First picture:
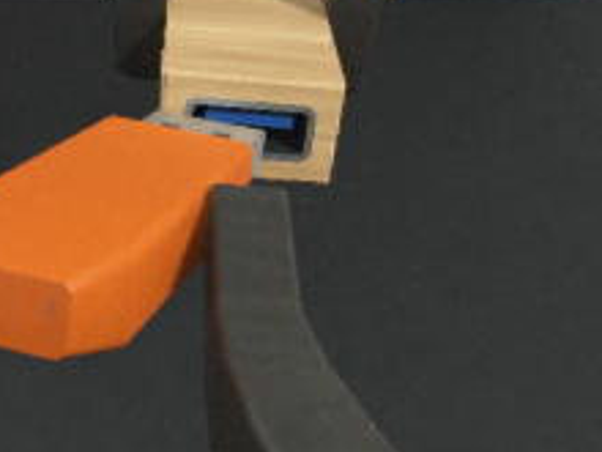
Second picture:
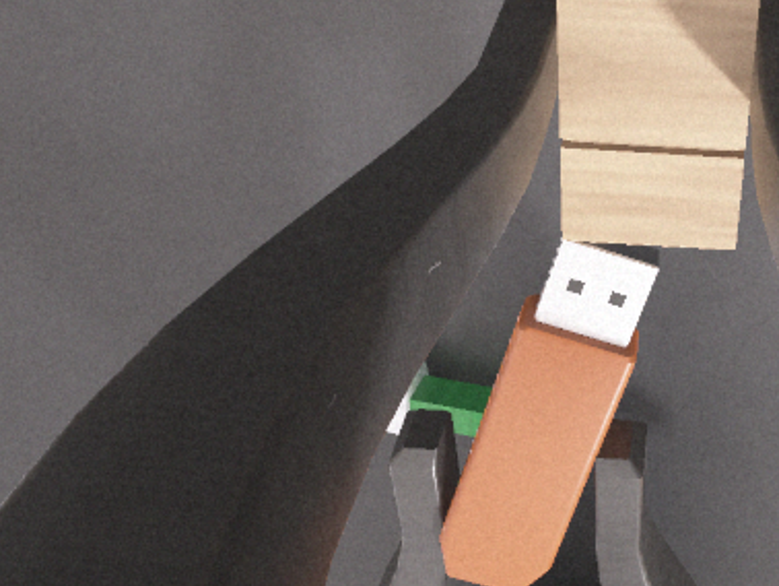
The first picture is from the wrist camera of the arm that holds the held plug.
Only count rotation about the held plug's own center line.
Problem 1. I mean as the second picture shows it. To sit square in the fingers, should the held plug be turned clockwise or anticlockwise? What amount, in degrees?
clockwise, 1.9°
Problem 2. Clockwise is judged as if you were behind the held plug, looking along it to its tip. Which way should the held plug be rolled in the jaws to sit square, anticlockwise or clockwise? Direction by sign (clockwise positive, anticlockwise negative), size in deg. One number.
-1.9
